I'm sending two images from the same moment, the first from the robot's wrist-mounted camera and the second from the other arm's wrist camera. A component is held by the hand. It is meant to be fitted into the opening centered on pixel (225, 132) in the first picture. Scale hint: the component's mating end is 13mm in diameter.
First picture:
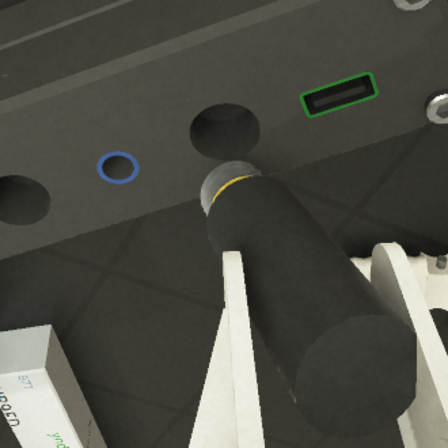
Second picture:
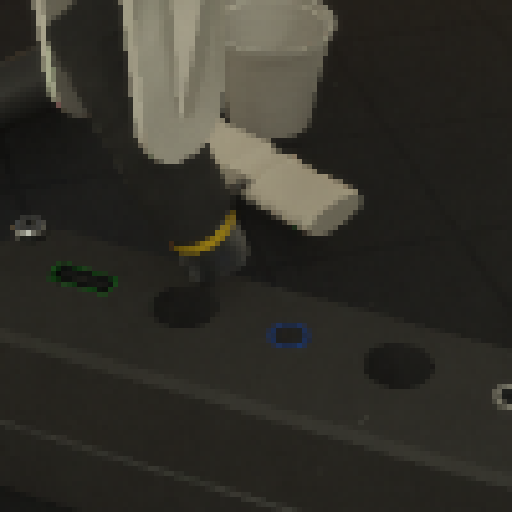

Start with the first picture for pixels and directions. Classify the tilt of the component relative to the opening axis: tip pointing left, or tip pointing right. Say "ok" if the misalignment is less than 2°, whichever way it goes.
left

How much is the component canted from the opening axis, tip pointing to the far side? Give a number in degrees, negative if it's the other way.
17.2

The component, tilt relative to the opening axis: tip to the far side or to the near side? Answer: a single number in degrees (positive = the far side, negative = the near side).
17.2

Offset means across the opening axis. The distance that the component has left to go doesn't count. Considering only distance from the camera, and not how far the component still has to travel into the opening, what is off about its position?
It is too far from the camera

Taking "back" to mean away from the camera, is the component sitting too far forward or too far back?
too far back
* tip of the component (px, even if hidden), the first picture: [233, 192]
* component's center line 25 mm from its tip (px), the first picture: [276, 255]
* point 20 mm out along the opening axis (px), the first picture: [233, 207]
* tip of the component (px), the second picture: [218, 260]
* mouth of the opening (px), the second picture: [184, 306]
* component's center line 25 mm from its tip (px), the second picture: [165, 160]
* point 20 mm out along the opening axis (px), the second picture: [179, 217]
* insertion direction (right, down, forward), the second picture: [-0.03, 0.69, 0.73]
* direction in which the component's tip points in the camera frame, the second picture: [0.33, 0.58, 0.75]
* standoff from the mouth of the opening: 4.8 mm
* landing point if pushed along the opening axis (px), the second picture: [218, 280]
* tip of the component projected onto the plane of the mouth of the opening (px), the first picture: [231, 175]

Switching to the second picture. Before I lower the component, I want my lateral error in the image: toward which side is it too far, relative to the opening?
The right.
